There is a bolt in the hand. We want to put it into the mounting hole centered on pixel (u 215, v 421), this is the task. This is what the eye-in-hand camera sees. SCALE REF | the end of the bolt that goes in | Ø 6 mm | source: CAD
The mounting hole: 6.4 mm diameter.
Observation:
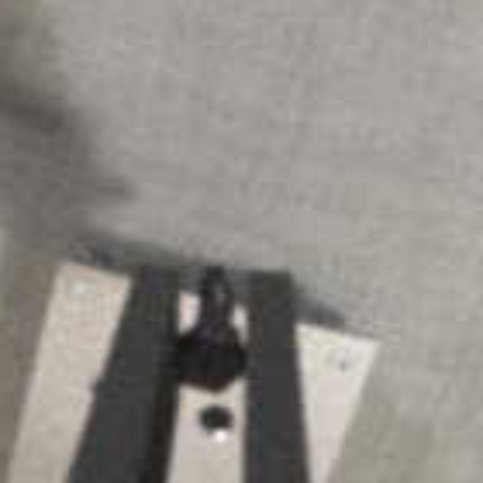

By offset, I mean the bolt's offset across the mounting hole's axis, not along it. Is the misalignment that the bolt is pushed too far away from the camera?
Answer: No

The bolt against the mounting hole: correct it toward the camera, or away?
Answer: away

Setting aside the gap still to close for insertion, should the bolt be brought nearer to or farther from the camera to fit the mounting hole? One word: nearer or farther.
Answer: farther
